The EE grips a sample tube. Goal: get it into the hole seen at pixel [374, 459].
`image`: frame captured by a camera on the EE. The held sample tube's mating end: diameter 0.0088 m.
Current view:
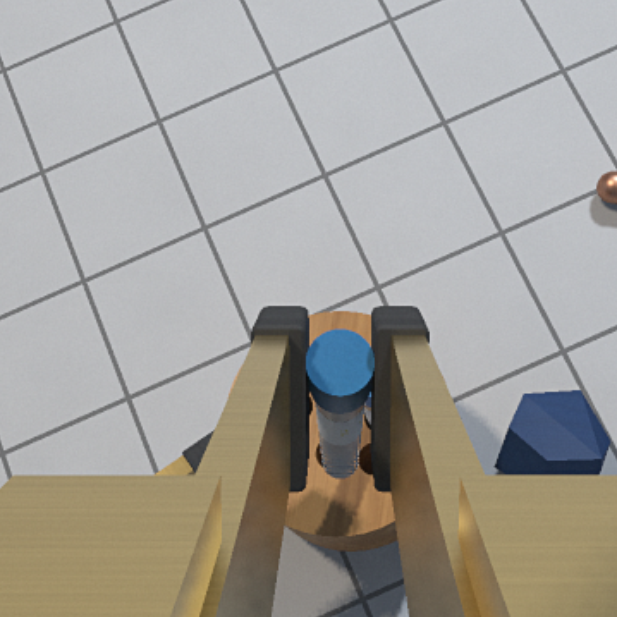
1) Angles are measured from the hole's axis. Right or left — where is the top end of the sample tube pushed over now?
It is pushed over to the right.
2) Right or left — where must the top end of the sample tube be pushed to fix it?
It must be pushed to the left.
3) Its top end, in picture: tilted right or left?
right
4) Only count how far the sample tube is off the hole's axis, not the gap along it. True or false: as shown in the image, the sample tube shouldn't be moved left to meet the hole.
True
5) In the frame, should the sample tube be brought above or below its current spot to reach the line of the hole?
Above
